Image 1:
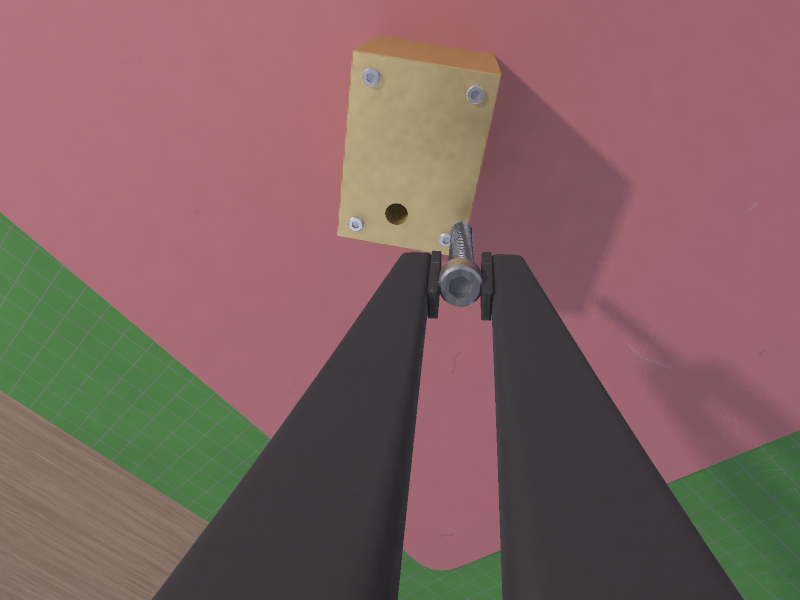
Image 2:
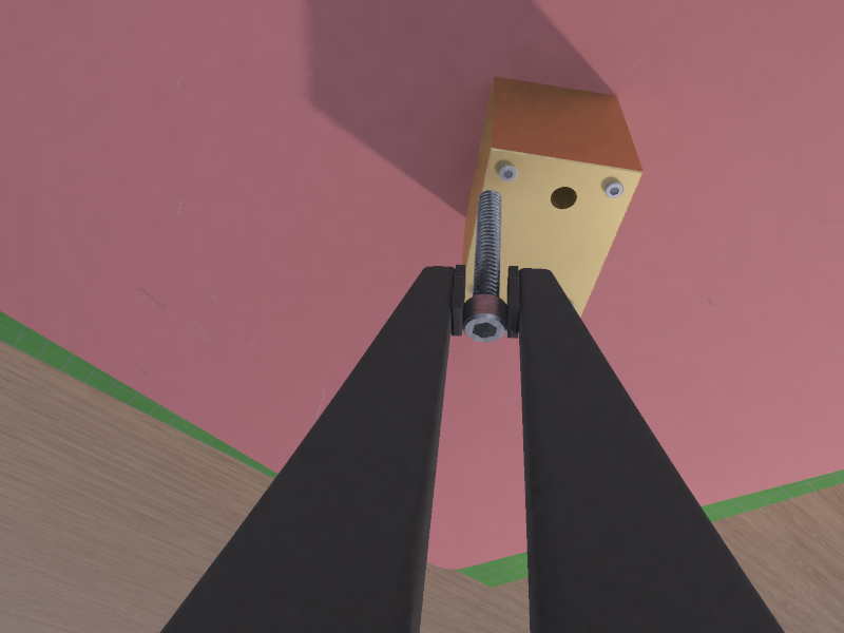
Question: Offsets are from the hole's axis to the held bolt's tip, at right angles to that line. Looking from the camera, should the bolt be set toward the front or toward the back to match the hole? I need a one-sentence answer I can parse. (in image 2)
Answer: It should be set toward the back.
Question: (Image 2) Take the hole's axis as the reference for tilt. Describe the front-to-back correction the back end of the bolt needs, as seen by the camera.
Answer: Leaning toward the camera
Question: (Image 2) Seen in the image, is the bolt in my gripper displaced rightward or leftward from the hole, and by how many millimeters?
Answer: Leftward, 18.4 mm
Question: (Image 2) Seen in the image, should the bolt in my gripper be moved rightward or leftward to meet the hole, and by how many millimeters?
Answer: Rightward, 18.4 mm
